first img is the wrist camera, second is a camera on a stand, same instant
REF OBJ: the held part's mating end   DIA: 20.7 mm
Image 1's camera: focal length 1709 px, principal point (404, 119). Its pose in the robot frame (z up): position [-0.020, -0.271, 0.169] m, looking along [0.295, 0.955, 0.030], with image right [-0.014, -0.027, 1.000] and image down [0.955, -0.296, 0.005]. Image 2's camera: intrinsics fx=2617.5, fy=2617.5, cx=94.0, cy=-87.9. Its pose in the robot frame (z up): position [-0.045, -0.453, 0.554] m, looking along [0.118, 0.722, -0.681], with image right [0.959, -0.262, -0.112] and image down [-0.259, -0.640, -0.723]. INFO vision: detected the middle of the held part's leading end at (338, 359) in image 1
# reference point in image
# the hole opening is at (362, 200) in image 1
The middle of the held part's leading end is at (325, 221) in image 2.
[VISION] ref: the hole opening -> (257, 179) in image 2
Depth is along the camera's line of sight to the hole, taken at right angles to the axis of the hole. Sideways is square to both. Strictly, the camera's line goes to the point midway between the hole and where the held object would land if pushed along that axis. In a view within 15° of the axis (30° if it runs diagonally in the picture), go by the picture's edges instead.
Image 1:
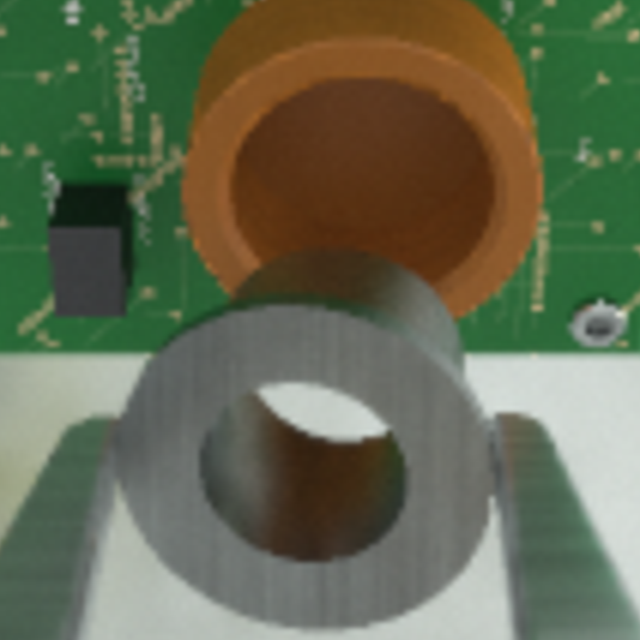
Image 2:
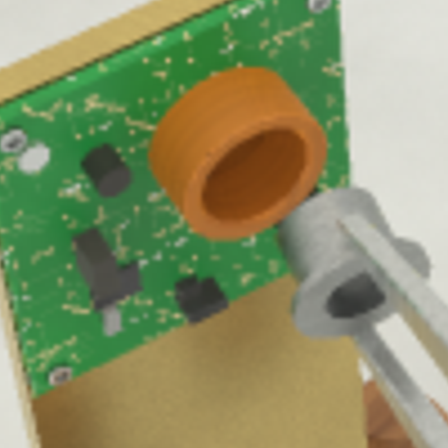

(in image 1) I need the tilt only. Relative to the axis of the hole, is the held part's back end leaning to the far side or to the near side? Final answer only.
Near side

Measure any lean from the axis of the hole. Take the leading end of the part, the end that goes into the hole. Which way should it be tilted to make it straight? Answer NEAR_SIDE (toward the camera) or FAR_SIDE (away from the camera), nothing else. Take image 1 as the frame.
NEAR_SIDE

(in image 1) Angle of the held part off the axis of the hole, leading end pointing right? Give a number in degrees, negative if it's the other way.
+8

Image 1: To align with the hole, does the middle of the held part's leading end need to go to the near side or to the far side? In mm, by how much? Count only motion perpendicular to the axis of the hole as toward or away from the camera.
Near side, 6.4 mm

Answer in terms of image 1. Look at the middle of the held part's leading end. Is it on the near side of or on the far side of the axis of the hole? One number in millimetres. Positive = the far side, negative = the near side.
+6.4
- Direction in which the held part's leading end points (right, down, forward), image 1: [0.12, -0.37, 0.92]
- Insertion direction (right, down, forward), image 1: [-0.02, -0.49, 0.87]
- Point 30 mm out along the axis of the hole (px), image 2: (338, 283)
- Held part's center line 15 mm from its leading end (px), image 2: (358, 284)
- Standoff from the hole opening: 14.6 mm
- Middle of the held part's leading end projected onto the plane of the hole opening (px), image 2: (287, 172)
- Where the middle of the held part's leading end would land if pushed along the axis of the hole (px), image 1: (340, 260)

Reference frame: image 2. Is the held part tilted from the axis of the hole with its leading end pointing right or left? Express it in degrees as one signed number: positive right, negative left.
+10

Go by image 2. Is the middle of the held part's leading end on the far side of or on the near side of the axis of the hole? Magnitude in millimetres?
Far side, 4.1 mm

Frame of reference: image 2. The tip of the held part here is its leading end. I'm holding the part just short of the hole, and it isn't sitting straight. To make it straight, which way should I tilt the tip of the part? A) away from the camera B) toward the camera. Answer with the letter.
A
